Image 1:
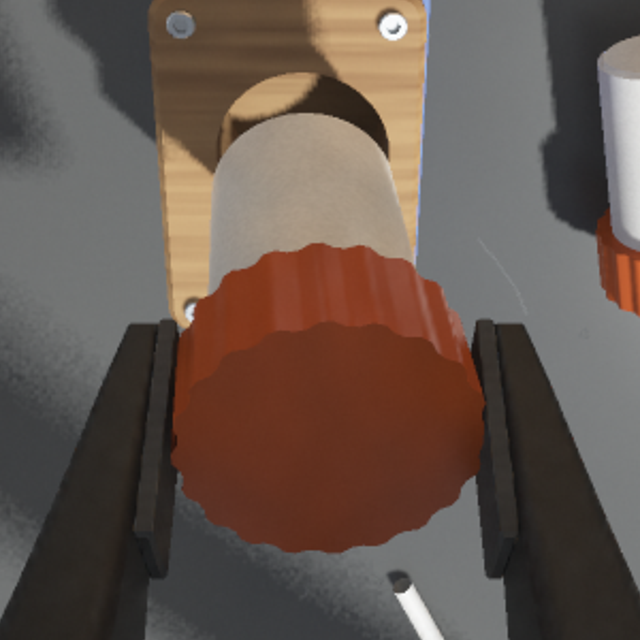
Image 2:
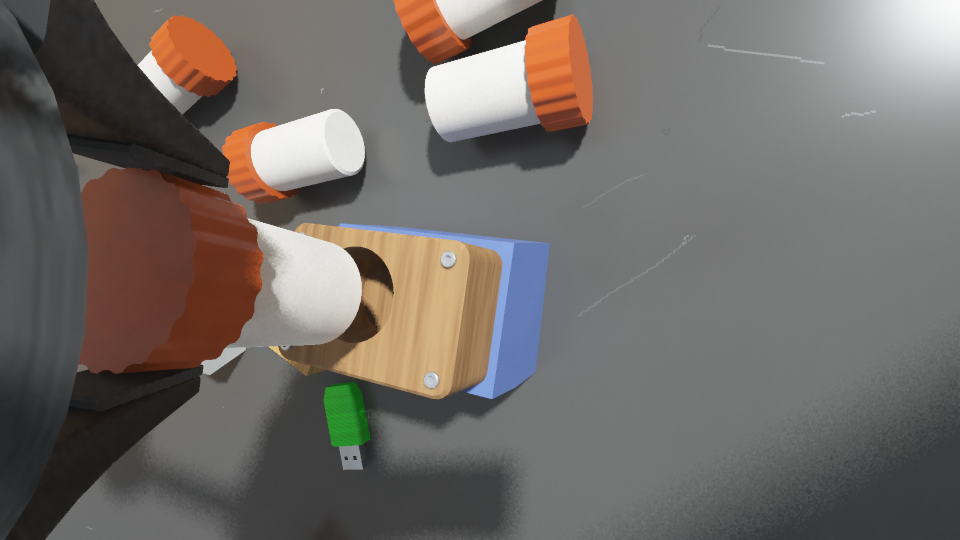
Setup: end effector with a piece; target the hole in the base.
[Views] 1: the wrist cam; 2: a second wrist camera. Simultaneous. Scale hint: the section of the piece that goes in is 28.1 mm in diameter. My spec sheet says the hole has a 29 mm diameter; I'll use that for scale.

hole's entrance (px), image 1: [302, 154]
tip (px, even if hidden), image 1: [302, 191]
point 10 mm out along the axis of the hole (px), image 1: [301, 180]
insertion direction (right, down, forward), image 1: [0.00, -0.44, 0.90]
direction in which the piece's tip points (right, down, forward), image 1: [-0.08, -0.52, 0.85]
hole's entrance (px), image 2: [352, 294]
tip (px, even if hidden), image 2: [318, 292]
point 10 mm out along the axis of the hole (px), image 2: [329, 293]
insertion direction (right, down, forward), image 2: [0.40, 0.05, 0.92]
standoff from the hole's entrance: 14 mm
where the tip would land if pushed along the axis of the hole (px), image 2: [352, 293]
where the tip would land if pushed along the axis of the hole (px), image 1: [304, 153]

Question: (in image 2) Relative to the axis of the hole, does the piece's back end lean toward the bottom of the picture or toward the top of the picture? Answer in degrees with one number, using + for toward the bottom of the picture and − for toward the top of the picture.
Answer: -4

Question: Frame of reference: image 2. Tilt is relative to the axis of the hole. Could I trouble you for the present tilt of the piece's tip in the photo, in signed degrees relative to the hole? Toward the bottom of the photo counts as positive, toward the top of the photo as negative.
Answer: +4°

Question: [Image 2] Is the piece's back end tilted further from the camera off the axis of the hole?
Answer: no

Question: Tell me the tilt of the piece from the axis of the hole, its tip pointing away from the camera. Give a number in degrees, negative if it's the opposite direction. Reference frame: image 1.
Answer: -5

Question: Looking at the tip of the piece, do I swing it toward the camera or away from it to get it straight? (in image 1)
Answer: Away
